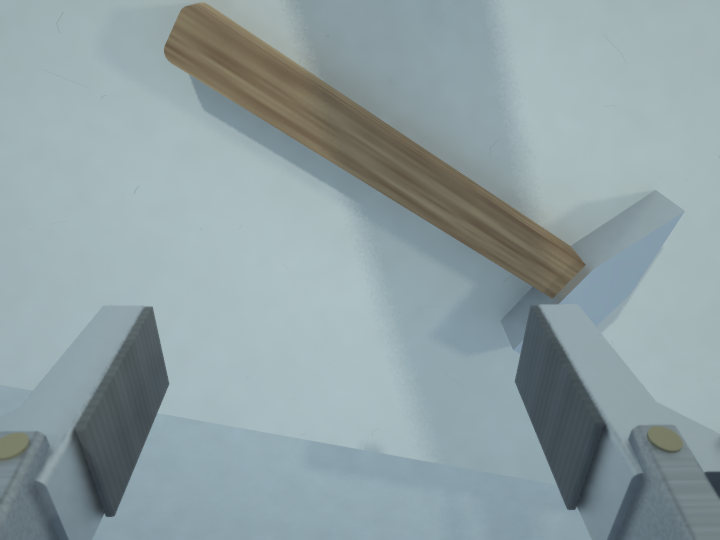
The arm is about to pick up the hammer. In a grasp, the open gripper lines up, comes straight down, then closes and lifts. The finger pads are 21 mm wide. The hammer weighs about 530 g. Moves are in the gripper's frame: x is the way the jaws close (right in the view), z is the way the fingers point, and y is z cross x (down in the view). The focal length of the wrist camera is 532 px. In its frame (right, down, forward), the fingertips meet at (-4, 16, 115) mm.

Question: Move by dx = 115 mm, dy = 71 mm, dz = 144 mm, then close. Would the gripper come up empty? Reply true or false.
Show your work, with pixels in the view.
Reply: Open fingertips: (488, 281) and (635, 280)
Their height above the table: 15 mm
Way in: clear.
The fingers overlap it by 12 mm from their tips.
Width at the pads: 67 mm
Once gripped, the pads press on it about 35° from head-on.
Weight: about 530 g
Center of mass: (557, 278), 8 mm horizontally from the middle of where it's gripped
The pads can hold that.
Answer: false
